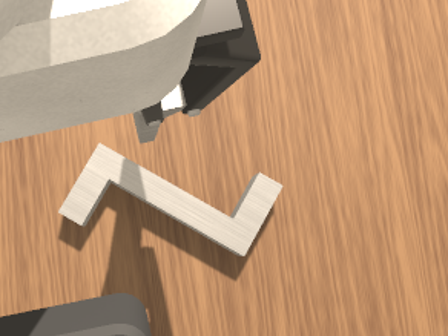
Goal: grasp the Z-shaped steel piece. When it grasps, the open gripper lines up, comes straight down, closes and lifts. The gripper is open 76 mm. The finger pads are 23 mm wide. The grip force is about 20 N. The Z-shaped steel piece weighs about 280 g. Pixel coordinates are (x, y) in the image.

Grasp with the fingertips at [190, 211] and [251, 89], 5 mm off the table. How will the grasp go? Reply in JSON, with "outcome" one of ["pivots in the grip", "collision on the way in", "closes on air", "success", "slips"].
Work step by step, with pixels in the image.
Way in: a finger hits the Z-shaped steel piece at [206, 232].
Answer: {"outcome": "collision on the way in"}
